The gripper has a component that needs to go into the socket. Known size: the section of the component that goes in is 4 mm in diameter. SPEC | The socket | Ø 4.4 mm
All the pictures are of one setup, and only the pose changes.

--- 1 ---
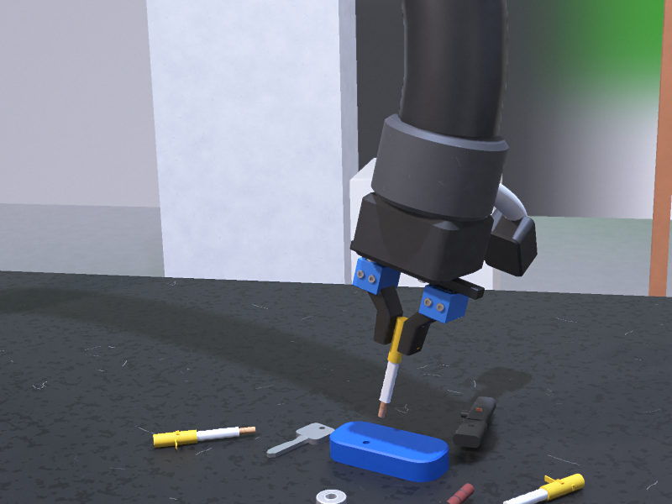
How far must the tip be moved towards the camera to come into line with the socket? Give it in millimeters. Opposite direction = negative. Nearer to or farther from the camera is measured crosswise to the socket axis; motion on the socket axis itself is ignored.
12.9
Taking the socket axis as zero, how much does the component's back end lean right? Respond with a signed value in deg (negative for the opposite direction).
13
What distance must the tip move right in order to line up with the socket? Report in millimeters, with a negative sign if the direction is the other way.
-9.1
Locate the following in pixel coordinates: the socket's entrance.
(366, 442)

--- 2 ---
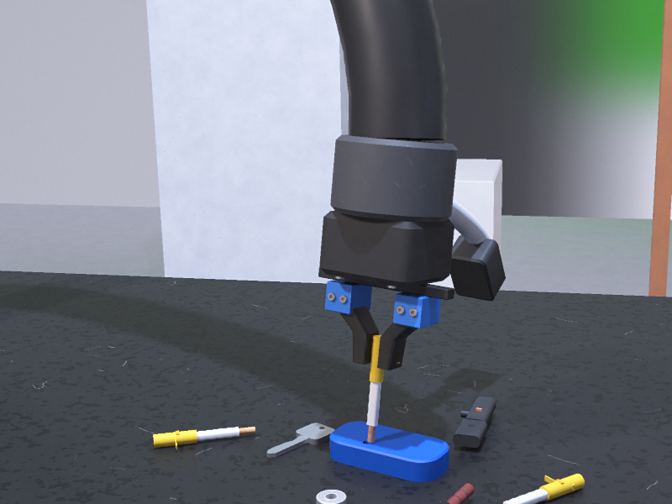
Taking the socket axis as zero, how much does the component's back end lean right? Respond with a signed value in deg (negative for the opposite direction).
6
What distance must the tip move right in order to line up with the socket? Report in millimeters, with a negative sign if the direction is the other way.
-2.7
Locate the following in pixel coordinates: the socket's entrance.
(366, 442)

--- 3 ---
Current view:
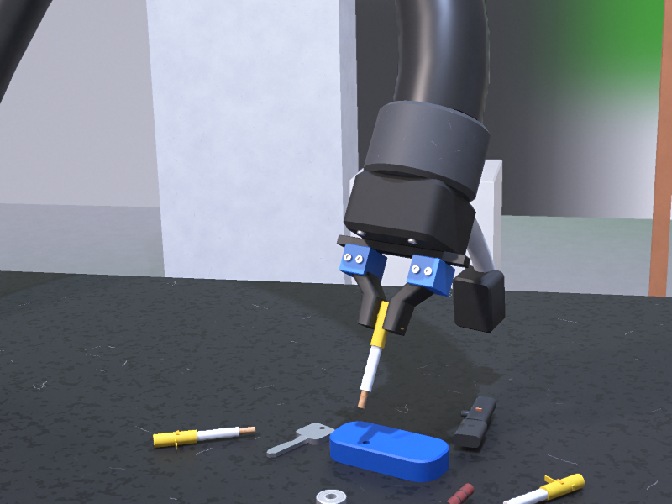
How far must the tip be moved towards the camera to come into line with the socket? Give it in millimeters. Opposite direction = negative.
-3.9
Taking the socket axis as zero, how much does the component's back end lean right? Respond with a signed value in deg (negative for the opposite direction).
16
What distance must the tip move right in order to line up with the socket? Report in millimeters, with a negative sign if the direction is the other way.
2.7
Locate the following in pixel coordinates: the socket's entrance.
(366, 442)

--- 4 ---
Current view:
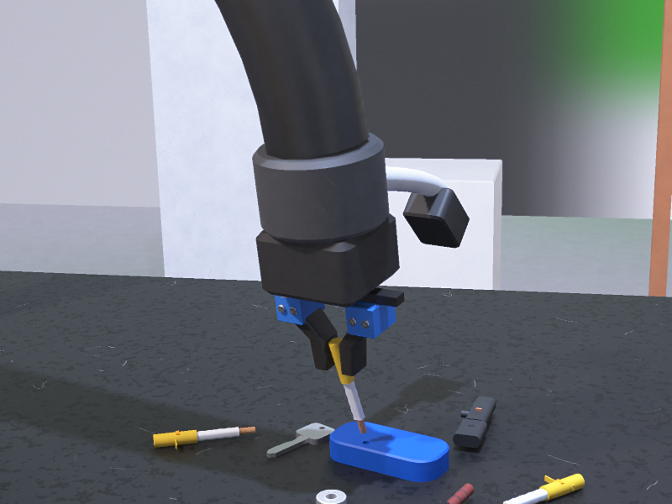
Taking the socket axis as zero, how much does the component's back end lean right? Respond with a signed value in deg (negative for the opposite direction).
-14
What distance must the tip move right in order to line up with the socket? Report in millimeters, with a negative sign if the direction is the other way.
1.3
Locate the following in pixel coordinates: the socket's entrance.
(366, 442)

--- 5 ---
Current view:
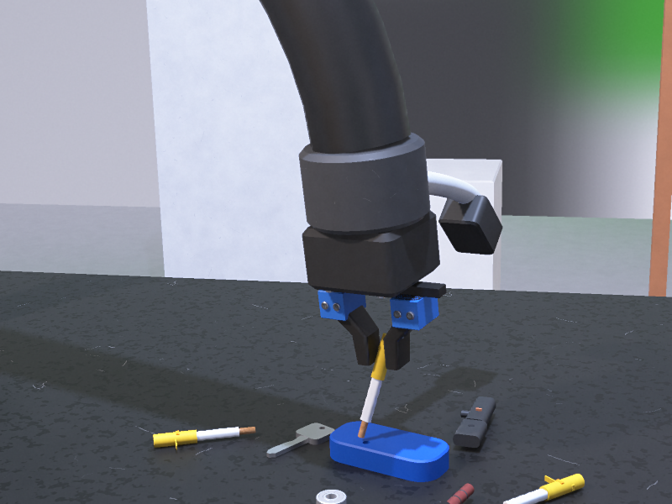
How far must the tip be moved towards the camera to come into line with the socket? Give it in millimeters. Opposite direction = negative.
2.1
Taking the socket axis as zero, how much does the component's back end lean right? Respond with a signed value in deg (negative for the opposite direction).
16
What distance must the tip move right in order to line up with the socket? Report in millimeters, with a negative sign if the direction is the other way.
3.1
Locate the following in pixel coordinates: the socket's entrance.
(366, 442)

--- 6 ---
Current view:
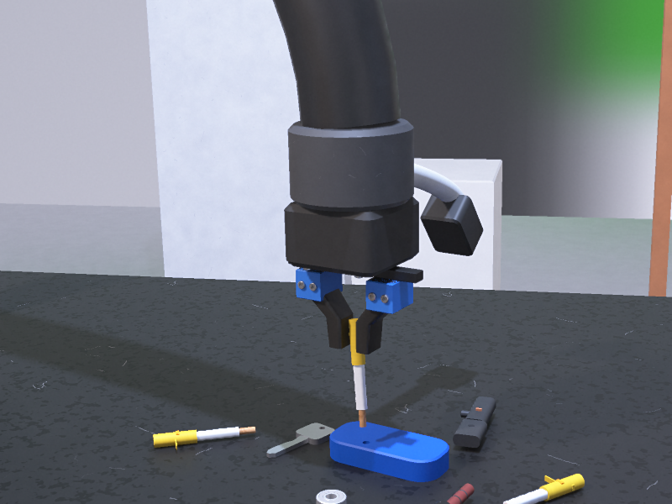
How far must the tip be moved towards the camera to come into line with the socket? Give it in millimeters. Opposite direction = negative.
-2.4
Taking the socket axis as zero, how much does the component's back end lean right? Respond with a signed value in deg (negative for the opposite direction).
-3
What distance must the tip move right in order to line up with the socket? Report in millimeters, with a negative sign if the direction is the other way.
1.6
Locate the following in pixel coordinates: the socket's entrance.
(366, 442)

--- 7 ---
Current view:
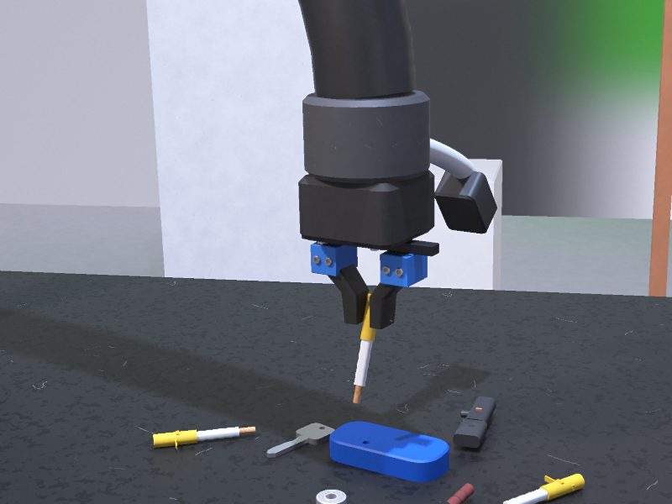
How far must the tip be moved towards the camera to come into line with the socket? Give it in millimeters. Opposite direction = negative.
-8.1
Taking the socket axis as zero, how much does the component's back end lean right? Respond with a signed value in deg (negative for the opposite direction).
11
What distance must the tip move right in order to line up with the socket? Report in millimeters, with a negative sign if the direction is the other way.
5.2
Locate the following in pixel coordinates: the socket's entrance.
(366, 442)

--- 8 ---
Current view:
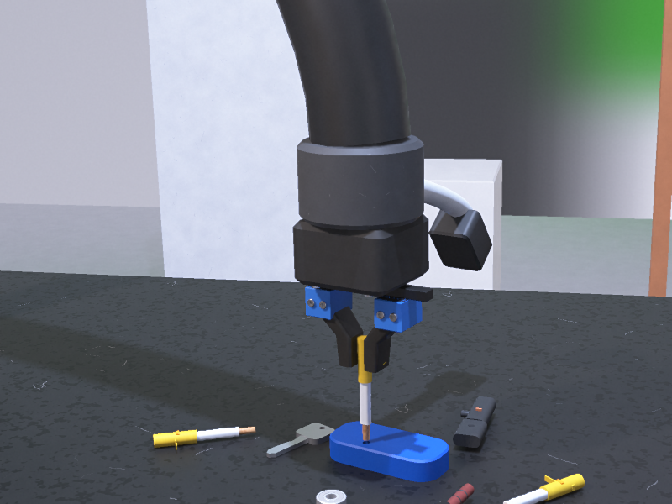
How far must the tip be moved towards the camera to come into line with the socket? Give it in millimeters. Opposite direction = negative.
0.0
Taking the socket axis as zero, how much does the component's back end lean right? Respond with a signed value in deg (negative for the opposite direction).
0
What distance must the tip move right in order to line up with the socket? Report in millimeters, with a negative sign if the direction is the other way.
0.0
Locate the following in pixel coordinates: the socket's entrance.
(366, 442)
